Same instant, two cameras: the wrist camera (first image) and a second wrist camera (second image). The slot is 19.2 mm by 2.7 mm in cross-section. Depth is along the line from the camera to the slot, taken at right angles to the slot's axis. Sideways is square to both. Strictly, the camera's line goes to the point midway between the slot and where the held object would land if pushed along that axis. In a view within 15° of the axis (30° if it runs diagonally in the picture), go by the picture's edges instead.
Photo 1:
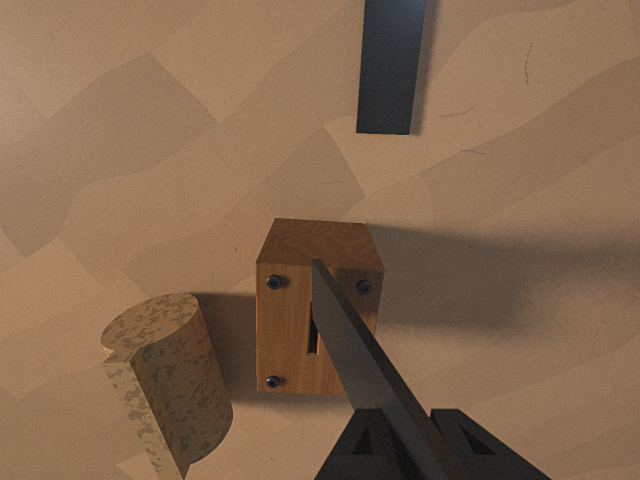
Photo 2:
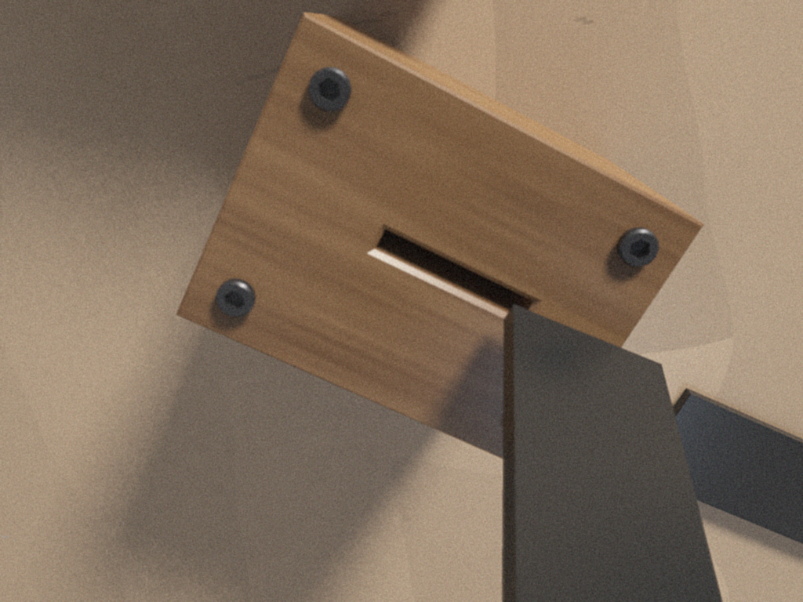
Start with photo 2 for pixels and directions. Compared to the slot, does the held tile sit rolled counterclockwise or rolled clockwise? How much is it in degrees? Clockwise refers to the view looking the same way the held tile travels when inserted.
Counterclockwise, 4°
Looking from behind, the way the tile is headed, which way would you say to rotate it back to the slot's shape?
Clockwise.
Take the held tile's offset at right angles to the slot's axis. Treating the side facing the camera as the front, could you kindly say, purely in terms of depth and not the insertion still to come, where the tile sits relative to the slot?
Behind it
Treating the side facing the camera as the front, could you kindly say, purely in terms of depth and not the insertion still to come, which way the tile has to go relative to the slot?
Toward the front
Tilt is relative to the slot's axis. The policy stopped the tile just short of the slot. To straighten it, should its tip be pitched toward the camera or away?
Its tip should be pitched away from the camera.
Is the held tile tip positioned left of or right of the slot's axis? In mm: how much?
Right, 10.7 mm
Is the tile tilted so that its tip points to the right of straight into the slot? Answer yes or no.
yes
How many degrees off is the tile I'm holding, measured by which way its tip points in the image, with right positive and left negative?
12°
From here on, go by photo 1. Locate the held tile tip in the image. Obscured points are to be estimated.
(315, 288)
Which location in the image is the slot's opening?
(314, 329)
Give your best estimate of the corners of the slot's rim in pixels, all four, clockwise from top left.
(311, 303), (320, 303), (316, 354), (308, 354)
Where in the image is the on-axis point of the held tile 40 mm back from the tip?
(383, 413)
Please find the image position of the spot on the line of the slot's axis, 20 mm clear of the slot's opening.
(312, 383)
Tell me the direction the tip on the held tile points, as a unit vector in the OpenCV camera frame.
[-0.30, -0.34, 0.89]
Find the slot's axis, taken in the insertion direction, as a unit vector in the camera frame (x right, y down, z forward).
[0.00, -0.35, 0.94]
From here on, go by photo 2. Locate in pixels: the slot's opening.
(455, 277)
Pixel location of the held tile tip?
(583, 340)
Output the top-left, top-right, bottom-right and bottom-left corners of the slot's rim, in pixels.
(384, 230), (534, 302), (523, 322), (374, 250)
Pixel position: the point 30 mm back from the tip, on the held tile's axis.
(614, 580)
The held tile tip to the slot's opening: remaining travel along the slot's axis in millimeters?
2.3 mm
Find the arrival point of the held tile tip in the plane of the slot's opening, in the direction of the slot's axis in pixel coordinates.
(578, 332)
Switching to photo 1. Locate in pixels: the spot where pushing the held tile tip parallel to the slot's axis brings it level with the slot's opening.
(315, 284)
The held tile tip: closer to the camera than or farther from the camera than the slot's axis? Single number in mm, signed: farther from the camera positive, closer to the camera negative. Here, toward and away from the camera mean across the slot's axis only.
-16.1
